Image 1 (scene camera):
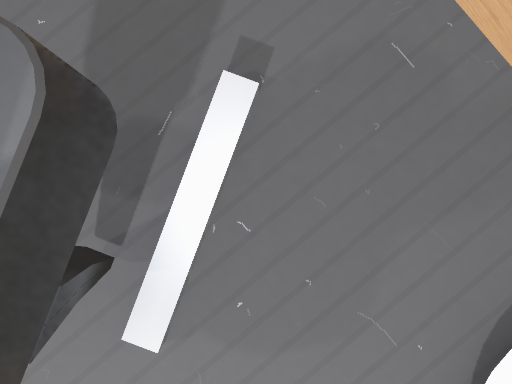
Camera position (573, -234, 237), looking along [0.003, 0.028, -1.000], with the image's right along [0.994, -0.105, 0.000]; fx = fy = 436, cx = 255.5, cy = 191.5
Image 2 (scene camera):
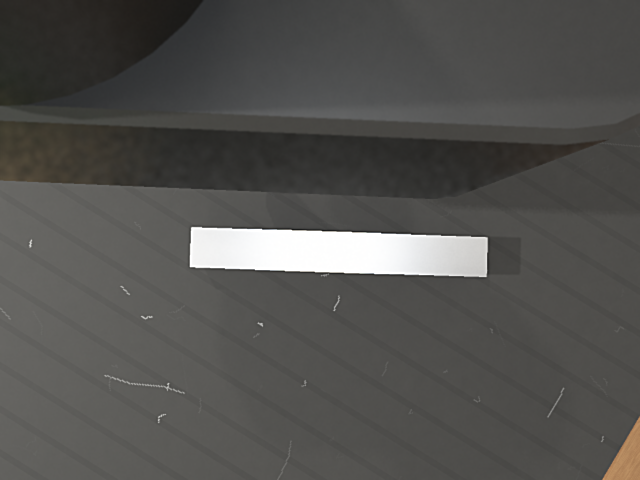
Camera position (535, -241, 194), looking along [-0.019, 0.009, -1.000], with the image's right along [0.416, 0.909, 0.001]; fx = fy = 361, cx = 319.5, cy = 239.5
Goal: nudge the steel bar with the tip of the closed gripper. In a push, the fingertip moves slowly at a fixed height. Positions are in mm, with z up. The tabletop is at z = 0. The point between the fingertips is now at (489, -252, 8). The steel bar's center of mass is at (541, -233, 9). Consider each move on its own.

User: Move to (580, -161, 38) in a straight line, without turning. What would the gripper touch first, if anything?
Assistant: Nothing

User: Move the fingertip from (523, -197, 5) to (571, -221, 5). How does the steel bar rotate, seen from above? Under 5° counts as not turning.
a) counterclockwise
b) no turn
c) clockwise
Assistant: c

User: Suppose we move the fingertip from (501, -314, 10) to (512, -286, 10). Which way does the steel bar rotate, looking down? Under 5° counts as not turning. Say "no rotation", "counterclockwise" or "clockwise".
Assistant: no rotation

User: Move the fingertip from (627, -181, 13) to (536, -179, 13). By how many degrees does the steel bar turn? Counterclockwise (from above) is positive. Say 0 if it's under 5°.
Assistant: 30

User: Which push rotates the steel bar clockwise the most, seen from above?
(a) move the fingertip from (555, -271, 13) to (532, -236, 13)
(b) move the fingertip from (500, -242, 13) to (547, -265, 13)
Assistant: (a)

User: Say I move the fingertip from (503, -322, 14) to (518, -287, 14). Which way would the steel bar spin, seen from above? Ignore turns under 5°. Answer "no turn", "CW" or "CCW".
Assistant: no turn
